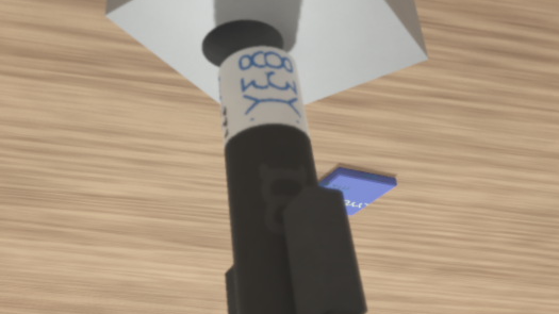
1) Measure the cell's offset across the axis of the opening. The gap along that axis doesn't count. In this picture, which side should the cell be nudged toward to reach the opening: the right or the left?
It should be nudged toward the left.

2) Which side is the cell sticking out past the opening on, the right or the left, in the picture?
right

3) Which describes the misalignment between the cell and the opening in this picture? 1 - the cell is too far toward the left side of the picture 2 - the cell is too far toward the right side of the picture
2

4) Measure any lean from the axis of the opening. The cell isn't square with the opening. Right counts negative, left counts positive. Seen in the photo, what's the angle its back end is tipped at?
-3°

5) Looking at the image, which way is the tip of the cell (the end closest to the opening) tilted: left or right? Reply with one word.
left

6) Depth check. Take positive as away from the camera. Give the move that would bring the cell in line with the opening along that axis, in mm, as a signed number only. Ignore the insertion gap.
-3.5

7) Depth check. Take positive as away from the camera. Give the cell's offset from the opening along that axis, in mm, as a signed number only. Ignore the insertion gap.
+3.5

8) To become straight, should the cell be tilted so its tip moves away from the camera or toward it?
It should be tilted so its tip moves toward the camera.

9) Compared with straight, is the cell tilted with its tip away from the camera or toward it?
It's tilted with its tip away from the camera.

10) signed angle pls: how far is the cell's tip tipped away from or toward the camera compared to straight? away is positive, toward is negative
+4°
